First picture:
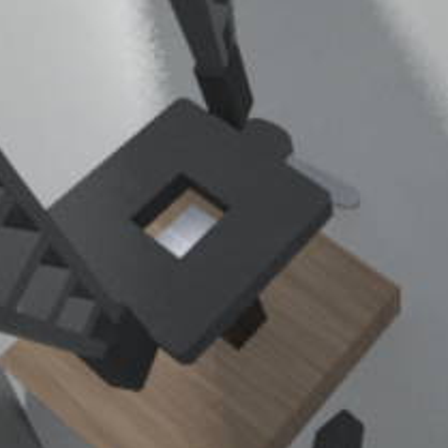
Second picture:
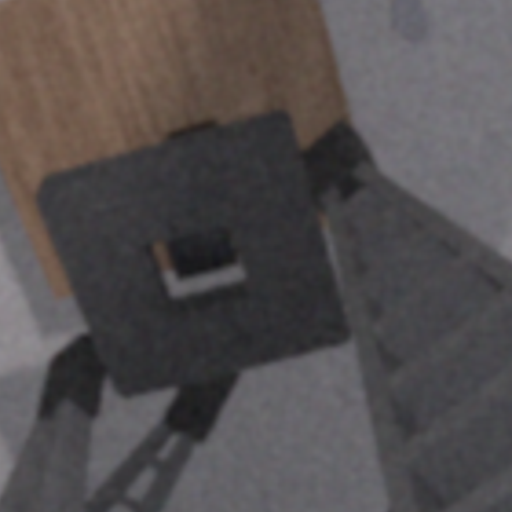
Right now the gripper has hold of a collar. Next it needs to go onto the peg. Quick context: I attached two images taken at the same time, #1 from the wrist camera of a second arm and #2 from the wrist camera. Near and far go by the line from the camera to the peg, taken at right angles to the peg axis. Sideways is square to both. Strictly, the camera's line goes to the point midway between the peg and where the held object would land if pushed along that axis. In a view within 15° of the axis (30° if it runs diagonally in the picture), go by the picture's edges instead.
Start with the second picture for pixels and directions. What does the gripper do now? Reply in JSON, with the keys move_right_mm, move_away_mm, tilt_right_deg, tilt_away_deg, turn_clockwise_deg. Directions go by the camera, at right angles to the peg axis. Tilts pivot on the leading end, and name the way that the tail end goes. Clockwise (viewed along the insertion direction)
{"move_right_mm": 0.0, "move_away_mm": 0.1, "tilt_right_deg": 0, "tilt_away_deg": 0, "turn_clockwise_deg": 0}
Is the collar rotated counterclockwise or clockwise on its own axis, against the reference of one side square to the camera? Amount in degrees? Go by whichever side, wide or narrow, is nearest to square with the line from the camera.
Counterclockwise, 17 degrees
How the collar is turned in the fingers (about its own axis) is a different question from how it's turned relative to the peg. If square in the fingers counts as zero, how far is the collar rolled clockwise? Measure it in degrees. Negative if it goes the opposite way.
+26
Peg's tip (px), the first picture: (192, 235)
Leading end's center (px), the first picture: (188, 229)
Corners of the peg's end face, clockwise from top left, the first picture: (153, 240), (192, 203), (231, 231), (192, 269)
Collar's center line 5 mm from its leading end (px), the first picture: (182, 217)
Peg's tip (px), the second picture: (198, 246)
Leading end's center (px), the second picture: (198, 253)
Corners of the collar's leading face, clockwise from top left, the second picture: (36, 176), (288, 104), (348, 322), (121, 380)
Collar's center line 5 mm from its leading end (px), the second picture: (198, 266)
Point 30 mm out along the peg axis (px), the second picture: (198, 332)
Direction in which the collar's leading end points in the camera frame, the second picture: [0.00, -0.34, 0.94]
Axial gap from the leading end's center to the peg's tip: 2.9 mm
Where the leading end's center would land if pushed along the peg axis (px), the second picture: (198, 246)
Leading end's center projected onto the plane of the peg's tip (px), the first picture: (192, 235)
